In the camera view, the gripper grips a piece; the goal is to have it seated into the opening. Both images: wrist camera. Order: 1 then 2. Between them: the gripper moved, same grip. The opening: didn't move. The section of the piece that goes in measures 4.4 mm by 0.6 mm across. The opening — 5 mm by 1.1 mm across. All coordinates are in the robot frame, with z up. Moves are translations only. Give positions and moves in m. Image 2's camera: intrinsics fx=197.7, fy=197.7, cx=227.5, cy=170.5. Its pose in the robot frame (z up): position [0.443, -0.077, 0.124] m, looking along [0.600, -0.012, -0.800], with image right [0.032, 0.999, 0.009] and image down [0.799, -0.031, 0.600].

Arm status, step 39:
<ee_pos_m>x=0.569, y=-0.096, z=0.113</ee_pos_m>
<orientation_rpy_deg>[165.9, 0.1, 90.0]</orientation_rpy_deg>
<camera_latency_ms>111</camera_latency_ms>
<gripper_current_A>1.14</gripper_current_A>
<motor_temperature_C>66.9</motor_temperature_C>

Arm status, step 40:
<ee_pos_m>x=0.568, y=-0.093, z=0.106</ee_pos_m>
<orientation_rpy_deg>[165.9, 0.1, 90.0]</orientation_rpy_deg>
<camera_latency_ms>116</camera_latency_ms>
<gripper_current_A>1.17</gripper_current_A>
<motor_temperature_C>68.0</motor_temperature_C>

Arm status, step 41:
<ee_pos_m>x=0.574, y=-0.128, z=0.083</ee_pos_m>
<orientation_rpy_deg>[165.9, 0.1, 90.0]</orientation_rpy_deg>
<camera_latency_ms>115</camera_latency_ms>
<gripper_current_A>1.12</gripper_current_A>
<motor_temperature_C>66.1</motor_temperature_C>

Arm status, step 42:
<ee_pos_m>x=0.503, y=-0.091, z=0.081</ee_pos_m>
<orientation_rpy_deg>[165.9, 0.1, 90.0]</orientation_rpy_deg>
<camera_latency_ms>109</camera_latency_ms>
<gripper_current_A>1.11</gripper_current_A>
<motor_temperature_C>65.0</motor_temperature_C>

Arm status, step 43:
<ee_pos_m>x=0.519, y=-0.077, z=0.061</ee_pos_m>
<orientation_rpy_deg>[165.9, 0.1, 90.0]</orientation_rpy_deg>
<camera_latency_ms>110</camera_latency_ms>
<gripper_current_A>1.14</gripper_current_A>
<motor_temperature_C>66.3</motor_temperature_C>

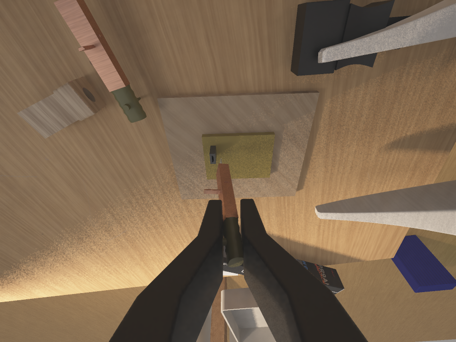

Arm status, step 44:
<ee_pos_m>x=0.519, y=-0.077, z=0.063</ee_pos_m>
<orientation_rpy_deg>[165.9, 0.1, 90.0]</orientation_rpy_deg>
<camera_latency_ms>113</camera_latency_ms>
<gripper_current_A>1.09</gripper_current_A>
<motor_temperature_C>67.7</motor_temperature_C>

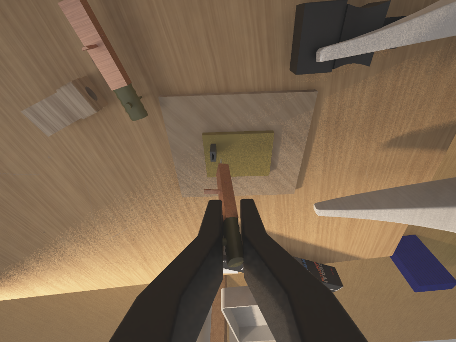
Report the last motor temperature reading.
67.7 C
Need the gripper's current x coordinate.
0.519
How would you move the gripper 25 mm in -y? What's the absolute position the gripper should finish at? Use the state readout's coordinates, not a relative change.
x=0.519, y=-0.102, z=0.063
